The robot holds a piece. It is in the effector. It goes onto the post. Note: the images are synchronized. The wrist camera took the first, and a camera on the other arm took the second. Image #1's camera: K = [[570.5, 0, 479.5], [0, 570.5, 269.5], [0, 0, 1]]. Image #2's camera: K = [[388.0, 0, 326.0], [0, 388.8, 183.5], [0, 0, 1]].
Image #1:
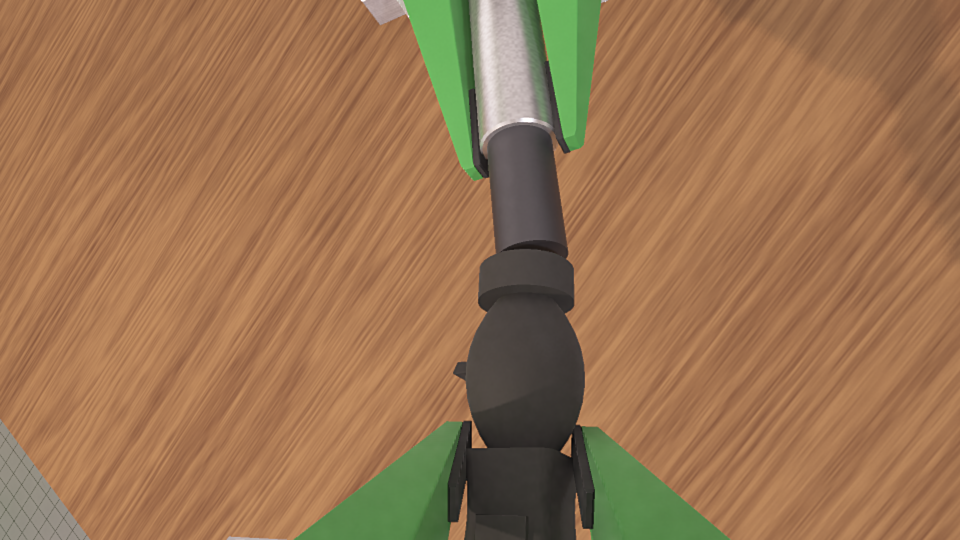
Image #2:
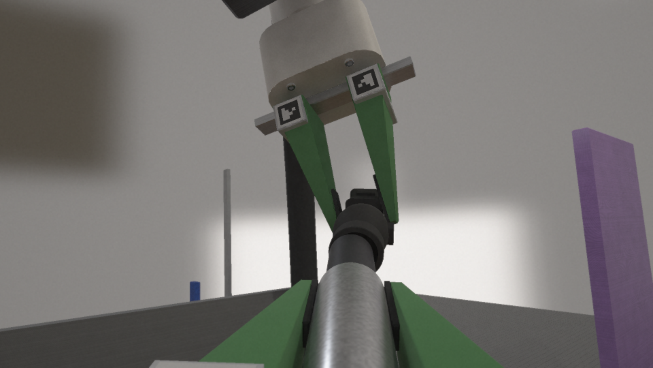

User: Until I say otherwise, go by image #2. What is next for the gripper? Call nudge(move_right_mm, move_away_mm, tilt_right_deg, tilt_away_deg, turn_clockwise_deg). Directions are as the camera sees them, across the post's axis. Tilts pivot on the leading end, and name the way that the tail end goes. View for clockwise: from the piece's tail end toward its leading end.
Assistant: nudge(-1.8, -0.3, -6, 2, 0)
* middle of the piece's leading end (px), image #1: (526, 269)
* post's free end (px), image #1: (532, 257)
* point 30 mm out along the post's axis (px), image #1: (546, 383)
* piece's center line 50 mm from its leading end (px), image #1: (523, 499)
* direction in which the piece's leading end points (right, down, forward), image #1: [0.05, -0.91, 0.42]
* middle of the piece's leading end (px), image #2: (355, 253)
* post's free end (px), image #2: (351, 255)
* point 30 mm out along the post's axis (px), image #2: (351, 231)
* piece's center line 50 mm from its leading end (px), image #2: (364, 216)
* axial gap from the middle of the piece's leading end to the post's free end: 2.7 mm
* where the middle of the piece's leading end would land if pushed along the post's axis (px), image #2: (355, 256)
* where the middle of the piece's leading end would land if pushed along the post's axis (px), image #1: (525, 259)
